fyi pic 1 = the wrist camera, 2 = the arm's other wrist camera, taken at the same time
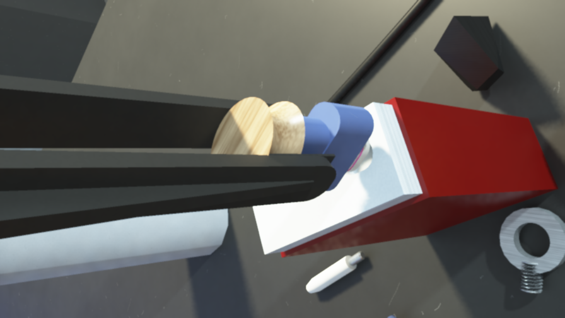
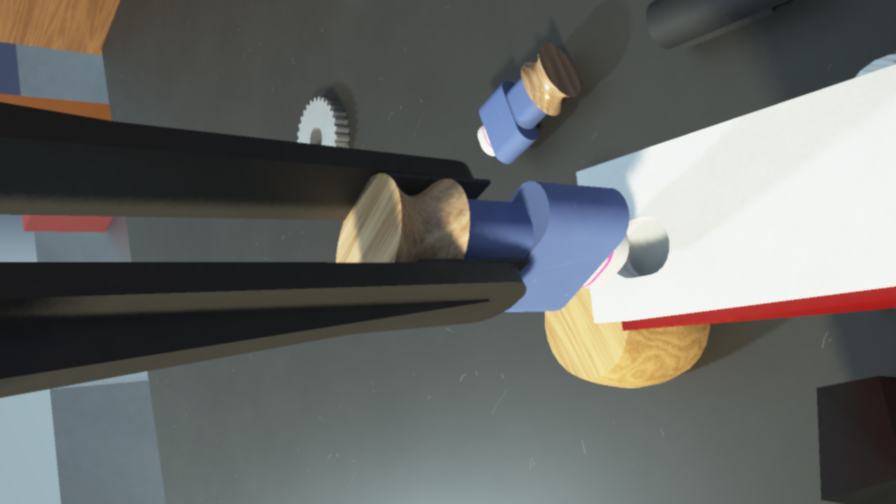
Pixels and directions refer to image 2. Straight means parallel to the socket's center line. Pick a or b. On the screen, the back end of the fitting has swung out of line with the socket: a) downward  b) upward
b
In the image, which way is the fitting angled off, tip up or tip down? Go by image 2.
Tip down
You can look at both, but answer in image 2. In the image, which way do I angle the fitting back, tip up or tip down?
Tip up
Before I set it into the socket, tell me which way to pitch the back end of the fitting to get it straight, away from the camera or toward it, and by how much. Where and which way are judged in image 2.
Toward the camera by 6°
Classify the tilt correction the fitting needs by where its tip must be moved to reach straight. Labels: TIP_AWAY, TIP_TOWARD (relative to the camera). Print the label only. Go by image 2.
TIP_AWAY
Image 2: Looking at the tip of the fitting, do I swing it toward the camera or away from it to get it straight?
Away
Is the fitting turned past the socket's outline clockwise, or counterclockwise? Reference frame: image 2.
counterclockwise
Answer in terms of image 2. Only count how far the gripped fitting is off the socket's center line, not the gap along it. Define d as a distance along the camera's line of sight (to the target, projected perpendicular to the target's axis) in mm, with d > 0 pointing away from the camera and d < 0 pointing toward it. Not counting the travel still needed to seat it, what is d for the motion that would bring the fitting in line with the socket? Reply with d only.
-3.8
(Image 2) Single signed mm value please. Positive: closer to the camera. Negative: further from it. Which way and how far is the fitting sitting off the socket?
-3.8
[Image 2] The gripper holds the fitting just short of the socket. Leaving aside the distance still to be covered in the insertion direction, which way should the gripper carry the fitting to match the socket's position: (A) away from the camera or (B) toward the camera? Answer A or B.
B
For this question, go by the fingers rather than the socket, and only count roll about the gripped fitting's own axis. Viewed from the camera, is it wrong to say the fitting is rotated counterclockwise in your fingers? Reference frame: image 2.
No
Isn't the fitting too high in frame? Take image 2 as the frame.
No
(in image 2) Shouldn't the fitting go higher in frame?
Yes
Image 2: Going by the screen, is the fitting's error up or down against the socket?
The error is down on the screen.
